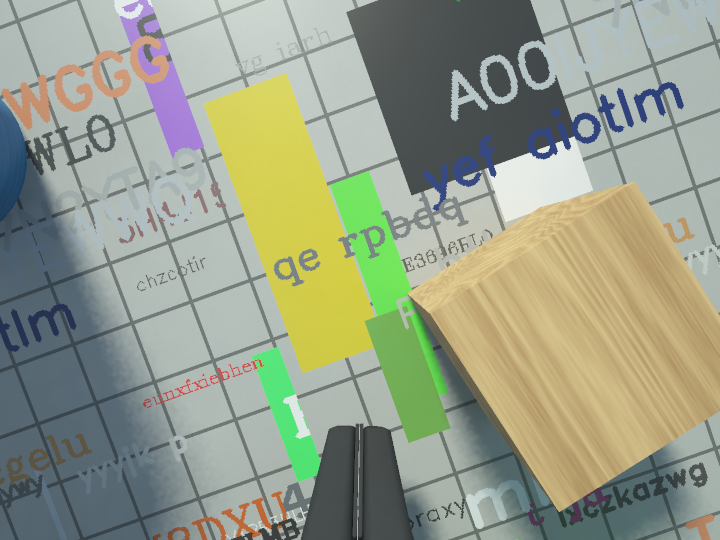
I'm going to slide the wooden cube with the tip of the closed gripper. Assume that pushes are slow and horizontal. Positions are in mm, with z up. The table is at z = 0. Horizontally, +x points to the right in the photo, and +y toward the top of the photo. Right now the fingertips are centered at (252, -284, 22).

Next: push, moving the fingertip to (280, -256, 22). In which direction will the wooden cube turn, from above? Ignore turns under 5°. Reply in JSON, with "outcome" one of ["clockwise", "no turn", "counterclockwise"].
{"outcome": "clockwise"}
